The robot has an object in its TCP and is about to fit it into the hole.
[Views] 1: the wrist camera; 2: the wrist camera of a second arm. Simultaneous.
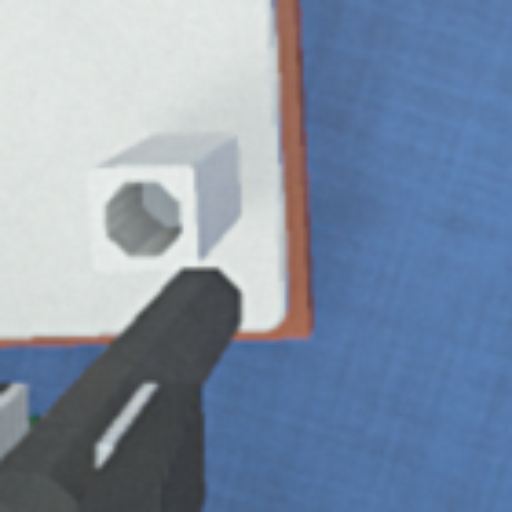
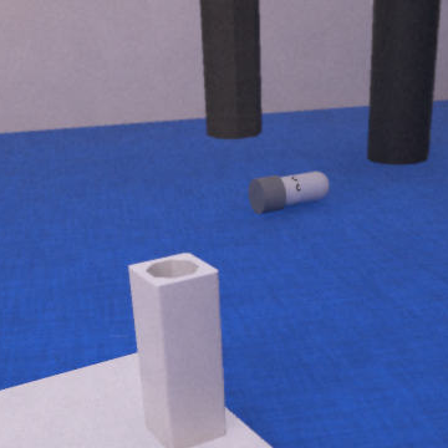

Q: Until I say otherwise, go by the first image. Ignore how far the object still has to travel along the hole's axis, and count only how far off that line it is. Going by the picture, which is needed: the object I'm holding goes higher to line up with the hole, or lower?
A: higher
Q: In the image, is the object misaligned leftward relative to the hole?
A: No
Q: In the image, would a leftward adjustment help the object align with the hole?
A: Yes
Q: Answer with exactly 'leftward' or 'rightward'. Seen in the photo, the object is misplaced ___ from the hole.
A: rightward
